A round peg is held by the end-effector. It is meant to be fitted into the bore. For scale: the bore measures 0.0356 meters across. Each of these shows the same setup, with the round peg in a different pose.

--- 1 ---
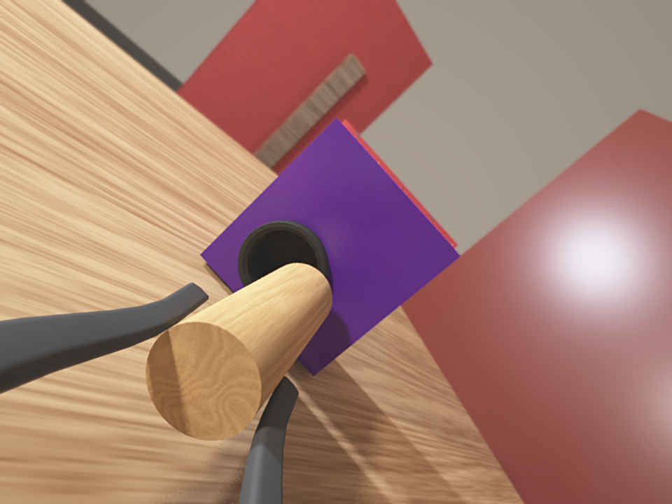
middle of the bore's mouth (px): [281, 267]

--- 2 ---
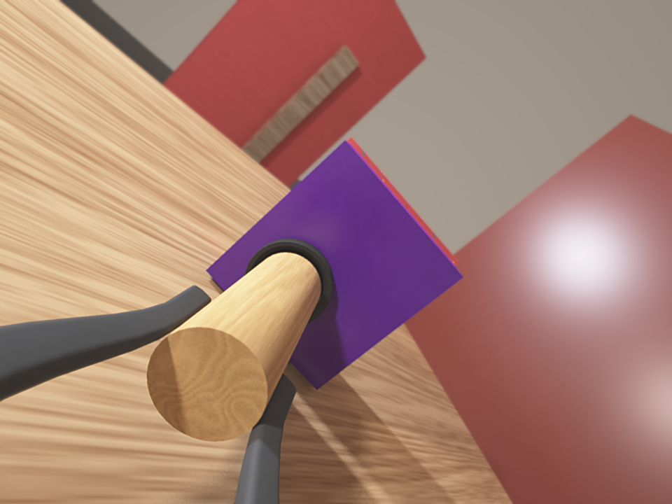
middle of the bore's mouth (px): [287, 285]

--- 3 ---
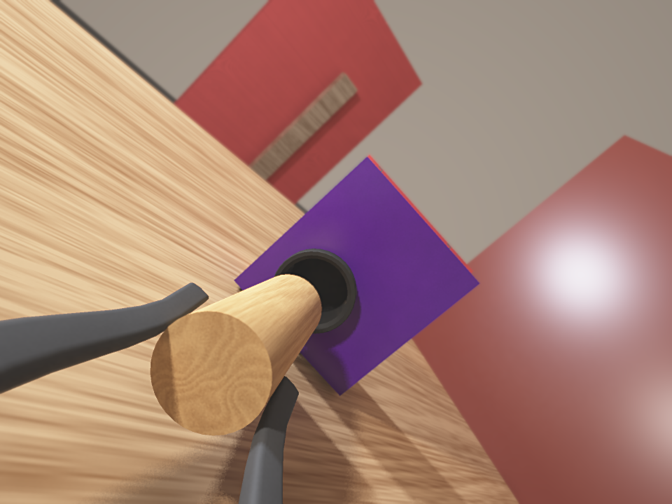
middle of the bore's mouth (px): [313, 292]

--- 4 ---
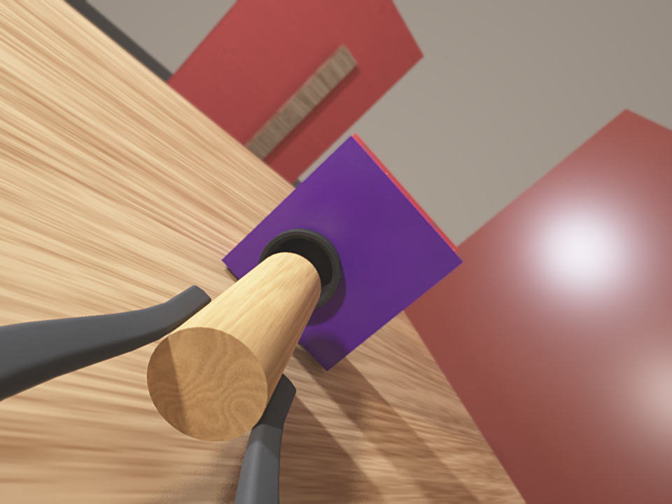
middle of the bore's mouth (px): [298, 272]
